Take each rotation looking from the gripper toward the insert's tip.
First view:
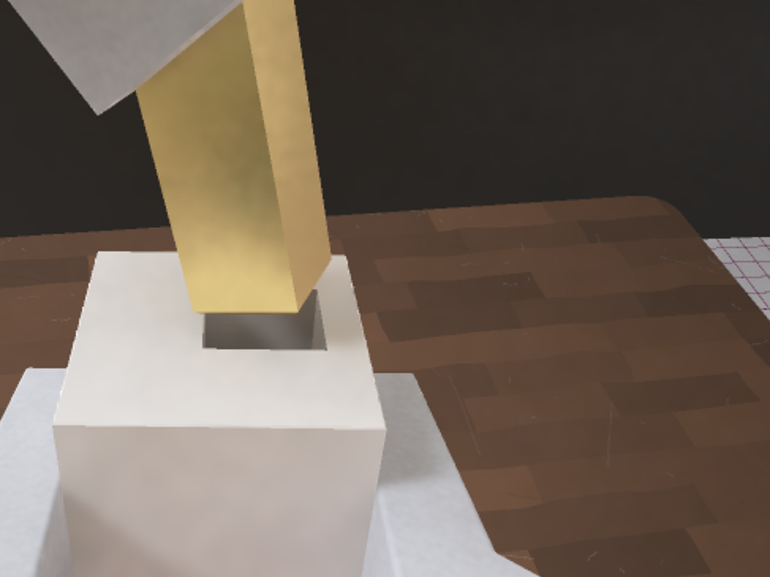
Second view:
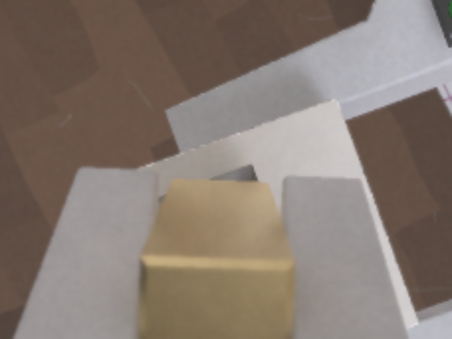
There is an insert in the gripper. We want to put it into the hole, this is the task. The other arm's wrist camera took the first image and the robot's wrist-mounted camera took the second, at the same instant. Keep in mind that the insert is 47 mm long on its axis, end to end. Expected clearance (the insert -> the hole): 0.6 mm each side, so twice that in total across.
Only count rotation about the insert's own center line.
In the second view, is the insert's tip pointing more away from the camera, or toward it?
Away

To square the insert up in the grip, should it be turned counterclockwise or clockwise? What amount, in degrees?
0°
